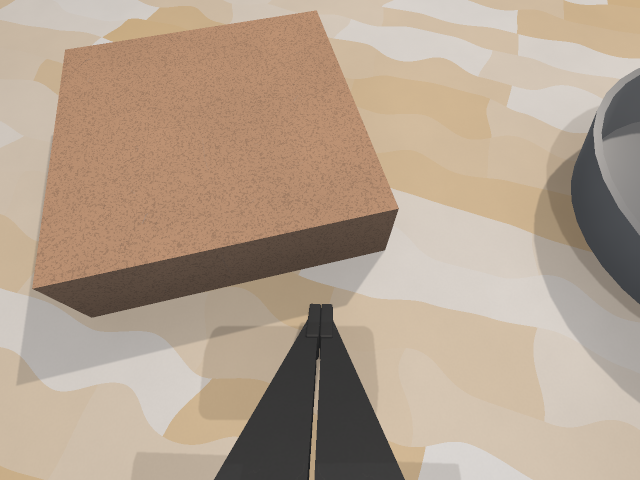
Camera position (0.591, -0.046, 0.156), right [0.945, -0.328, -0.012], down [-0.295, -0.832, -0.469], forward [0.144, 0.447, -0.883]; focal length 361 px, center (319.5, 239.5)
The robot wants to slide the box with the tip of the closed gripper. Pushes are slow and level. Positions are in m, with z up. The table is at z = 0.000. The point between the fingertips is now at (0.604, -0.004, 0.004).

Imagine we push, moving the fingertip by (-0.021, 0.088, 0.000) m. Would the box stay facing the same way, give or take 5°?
Yes

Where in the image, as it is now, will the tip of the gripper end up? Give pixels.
(228, 173)
